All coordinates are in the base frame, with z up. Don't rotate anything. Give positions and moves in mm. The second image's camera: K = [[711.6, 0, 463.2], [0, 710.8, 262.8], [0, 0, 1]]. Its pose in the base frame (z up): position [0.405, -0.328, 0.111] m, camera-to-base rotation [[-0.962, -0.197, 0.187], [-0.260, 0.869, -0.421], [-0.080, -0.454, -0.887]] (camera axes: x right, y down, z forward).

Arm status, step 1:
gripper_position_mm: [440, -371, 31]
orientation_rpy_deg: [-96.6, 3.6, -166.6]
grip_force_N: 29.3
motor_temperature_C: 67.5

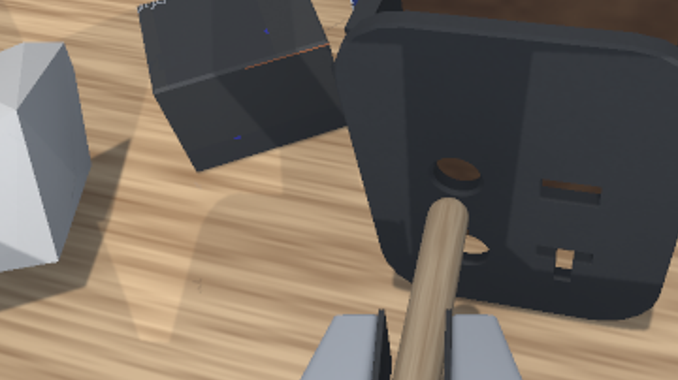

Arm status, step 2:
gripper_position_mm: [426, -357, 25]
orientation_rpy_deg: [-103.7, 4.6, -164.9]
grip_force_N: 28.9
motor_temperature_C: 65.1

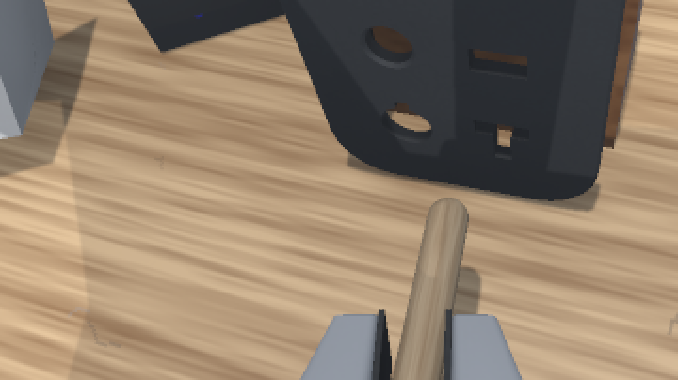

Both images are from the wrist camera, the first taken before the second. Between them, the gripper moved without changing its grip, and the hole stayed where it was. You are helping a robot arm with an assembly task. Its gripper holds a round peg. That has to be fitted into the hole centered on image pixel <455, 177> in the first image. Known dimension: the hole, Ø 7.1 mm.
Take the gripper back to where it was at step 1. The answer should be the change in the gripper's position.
[14, -14, 6]
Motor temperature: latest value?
65.1 C
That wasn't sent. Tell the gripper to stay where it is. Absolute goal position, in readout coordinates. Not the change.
[426, -357, 25]
